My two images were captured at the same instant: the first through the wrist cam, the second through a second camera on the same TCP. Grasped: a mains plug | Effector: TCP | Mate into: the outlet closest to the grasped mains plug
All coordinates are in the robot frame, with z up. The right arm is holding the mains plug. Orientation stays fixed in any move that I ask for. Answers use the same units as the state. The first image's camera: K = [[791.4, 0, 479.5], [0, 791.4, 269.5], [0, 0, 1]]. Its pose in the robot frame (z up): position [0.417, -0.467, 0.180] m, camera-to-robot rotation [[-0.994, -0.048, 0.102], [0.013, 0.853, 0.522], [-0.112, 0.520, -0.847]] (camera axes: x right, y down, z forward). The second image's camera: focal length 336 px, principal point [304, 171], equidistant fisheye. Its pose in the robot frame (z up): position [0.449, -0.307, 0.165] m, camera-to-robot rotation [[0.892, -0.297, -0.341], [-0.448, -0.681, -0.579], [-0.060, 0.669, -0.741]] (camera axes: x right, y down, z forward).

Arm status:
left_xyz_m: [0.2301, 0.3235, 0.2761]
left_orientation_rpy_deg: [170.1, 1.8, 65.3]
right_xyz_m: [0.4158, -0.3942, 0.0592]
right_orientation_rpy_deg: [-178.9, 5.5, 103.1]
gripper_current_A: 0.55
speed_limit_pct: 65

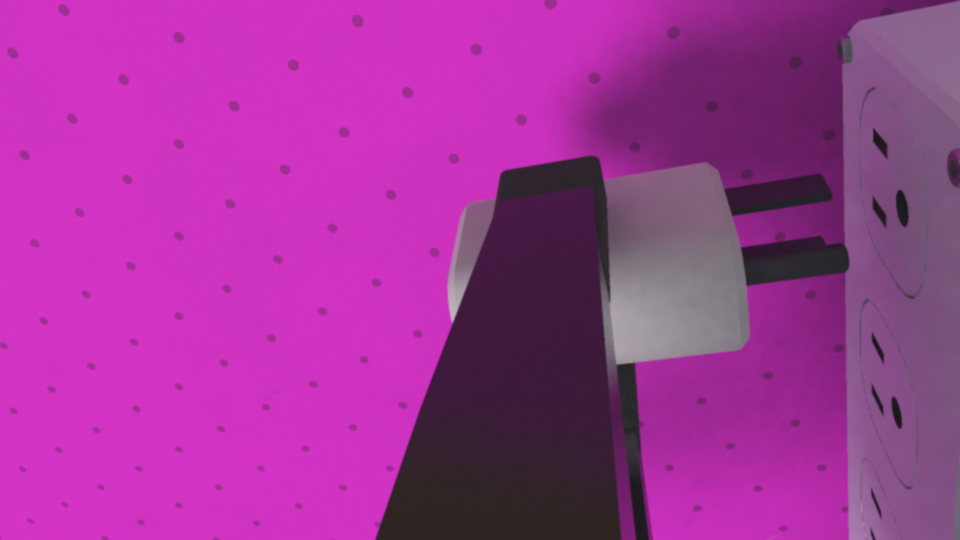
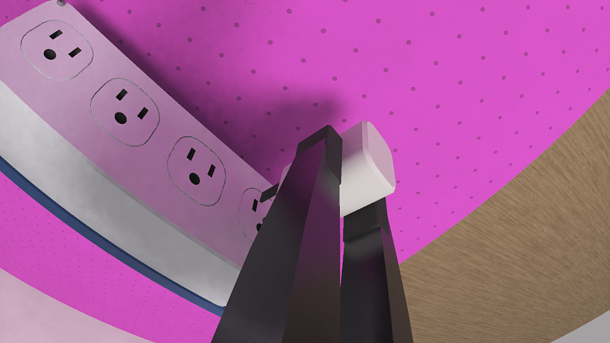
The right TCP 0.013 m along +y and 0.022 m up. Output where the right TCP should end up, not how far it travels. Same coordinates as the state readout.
[0.4158, -0.3812, 0.0812]
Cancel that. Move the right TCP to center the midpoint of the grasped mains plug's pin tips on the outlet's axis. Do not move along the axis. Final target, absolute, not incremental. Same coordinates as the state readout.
[0.4168, -0.3986, 0.0555]
